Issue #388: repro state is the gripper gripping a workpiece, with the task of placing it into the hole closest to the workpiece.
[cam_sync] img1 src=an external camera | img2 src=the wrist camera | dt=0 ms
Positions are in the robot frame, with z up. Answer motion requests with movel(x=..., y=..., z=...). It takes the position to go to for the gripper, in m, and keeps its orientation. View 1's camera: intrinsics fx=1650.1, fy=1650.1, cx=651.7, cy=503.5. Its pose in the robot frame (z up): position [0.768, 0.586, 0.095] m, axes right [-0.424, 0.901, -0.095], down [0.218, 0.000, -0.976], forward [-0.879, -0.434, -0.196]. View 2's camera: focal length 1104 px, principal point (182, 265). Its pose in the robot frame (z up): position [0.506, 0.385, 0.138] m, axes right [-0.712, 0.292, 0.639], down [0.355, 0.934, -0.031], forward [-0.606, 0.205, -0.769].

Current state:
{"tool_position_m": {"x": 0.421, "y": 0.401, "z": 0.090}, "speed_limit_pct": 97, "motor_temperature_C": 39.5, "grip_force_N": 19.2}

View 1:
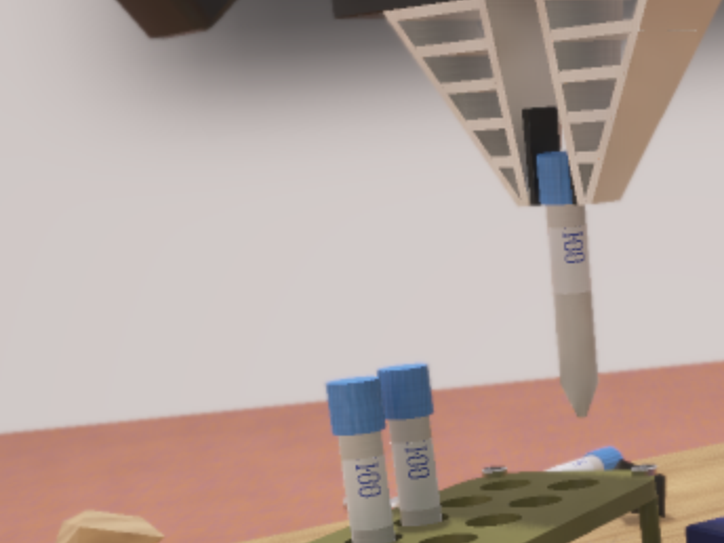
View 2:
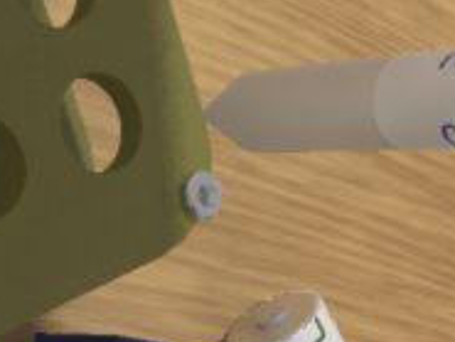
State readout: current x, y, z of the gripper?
{"x": 0.421, "y": 0.401, "z": 0.090}
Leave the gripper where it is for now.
movel(x=0.421, y=0.401, z=0.090)
